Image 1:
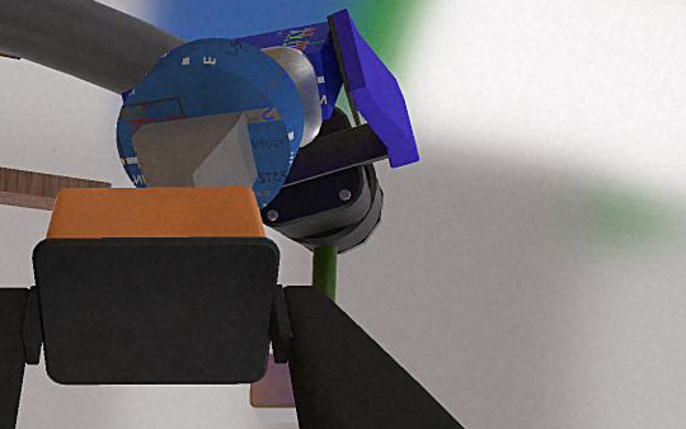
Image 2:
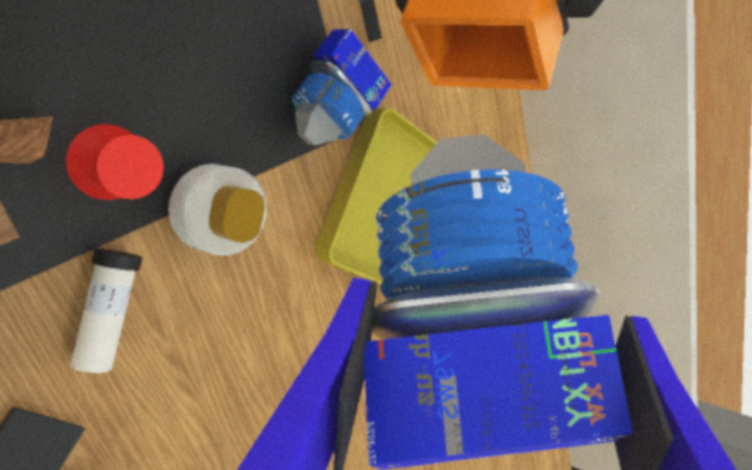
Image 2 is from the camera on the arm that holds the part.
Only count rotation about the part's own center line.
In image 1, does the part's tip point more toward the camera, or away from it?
toward
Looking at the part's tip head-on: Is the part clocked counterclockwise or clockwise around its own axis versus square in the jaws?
clockwise
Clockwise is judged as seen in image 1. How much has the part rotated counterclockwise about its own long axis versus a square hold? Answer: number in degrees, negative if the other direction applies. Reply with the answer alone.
-7
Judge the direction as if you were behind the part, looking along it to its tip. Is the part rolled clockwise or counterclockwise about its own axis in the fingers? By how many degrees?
7 degrees counterclockwise
